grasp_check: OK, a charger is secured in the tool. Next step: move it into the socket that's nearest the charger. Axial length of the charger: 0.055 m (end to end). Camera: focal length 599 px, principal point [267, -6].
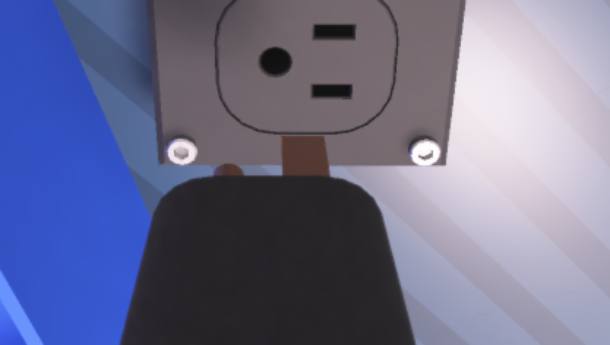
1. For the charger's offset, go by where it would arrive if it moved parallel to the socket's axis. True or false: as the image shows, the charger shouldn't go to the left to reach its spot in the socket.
True
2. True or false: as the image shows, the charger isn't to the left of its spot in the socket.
False
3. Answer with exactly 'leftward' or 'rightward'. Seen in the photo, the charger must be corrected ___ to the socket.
rightward
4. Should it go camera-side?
Yes.
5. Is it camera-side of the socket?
No.
